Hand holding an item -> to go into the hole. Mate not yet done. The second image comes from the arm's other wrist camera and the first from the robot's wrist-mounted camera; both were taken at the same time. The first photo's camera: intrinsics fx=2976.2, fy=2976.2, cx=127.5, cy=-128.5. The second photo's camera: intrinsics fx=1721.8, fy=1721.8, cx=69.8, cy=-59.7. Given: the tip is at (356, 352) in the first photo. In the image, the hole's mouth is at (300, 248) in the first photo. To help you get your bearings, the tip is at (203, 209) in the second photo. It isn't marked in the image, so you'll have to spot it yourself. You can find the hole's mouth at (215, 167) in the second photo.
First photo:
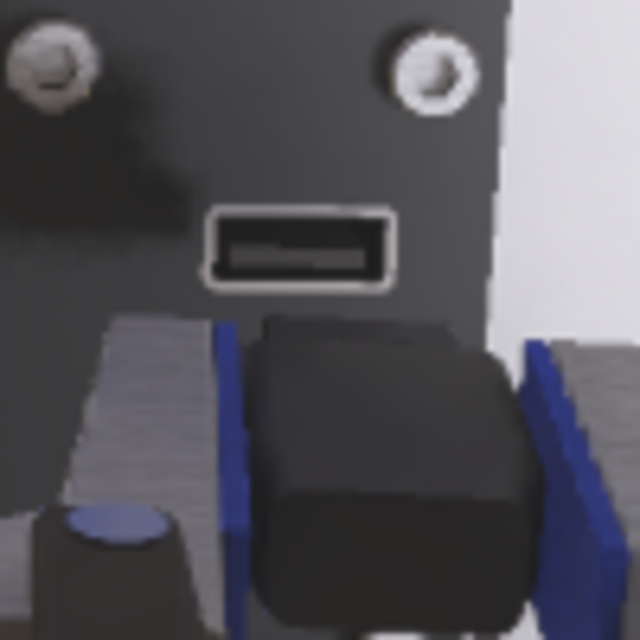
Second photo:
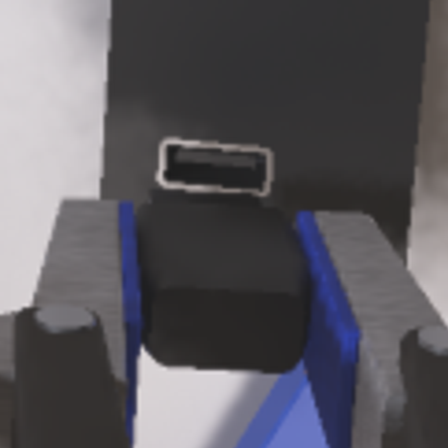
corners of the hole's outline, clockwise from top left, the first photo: (215, 213), (389, 216), (384, 283), (211, 280)
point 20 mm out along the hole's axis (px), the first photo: (358, 335)
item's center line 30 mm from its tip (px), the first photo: (390, 529)
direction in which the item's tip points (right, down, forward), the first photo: [0.01, -0.16, 0.99]
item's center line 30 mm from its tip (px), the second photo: (223, 310)
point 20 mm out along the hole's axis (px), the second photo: (202, 219)
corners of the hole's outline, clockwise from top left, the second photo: (165, 143), (267, 153), (264, 192), (163, 182)
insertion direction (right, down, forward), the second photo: [0.15, -0.16, 0.98]
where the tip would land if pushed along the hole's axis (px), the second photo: (215, 158)
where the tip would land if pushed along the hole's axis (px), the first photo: (299, 263)
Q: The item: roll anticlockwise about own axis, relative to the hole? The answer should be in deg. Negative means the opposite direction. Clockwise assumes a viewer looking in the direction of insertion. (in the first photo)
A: 0
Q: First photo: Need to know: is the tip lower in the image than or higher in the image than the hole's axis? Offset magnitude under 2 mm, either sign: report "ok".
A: ok
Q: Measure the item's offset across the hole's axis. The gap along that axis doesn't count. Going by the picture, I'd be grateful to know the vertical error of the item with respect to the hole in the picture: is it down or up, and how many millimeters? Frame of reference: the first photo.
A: Down, 1.1 mm
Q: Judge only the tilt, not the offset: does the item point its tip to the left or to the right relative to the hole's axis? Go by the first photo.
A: right
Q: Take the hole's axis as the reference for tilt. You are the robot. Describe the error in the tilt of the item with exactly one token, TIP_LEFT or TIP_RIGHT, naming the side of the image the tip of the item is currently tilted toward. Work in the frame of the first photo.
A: TIP_RIGHT
